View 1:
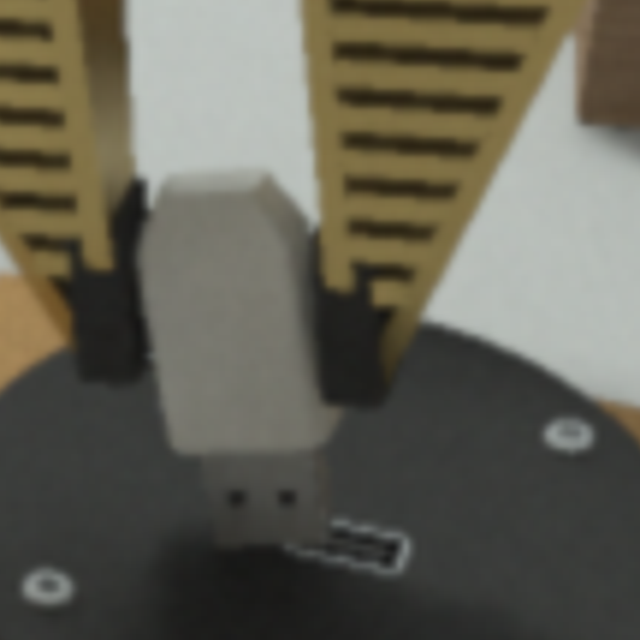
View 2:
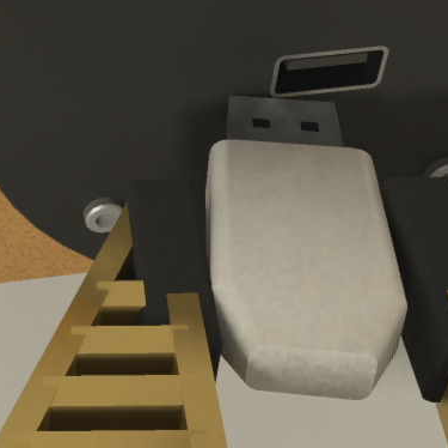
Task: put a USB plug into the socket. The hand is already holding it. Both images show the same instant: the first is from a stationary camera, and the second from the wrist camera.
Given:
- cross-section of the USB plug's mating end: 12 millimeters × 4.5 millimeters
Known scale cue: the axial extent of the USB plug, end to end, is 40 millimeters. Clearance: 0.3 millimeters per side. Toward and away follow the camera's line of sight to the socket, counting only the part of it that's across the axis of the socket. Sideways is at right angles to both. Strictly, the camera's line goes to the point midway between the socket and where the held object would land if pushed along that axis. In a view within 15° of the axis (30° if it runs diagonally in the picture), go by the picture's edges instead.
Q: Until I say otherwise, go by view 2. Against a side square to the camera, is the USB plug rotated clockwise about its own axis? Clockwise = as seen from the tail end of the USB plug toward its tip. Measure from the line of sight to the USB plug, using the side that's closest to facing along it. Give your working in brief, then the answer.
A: Across its tip, its midline runs from (227, 110) to (332, 117)
Square to the camera, that would run from (227, 119) to (332, 108)
So it's rolled about 12° clockwise
=> yes
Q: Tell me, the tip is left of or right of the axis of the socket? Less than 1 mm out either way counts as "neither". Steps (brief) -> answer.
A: Tip at (279, 114), socket at (328, 71)
Gap along the axis ≈ 2.0 mm
Pushed straight in, it lands at (273, 102)
Its miss has a component of 63.3 px left
Scale that way ≈ 8.72 px/mm
Offset = 63.3 / 8.72 = 7.3 mm
=> left
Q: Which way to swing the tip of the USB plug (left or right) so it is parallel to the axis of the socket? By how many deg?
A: left, 10 deg
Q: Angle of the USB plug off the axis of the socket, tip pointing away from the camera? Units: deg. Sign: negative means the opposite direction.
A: 15
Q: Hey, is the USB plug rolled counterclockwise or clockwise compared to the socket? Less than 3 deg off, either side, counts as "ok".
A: ok
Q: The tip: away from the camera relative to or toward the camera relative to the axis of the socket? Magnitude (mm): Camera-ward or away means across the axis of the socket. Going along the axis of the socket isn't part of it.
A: away, 0.3 mm
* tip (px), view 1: (276, 536)
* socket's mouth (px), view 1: (341, 542)
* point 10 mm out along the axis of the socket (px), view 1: (350, 466)
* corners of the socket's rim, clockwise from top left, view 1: (288, 514), (406, 540), (394, 570), (275, 543)
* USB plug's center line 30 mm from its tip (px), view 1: (228, 272)
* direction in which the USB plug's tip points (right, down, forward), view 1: [0.22, 0.86, 0.45]
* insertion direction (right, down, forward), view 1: [0.00, 0.76, 0.65]
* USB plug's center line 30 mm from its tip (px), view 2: (300, 290)
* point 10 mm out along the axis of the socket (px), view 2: (362, 128)
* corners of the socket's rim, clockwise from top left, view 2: (280, 59), (384, 49), (375, 83), (273, 94)
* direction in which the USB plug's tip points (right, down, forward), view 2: [0.14, -0.52, 0.84]
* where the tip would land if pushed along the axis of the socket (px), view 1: (274, 552)
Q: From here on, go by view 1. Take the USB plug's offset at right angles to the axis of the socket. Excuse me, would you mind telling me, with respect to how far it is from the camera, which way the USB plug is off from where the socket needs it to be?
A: Too near the camera
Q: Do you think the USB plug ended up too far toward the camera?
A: Yes
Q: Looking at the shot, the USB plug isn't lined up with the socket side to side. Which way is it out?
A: Left
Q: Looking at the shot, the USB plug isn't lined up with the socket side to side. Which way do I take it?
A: Right
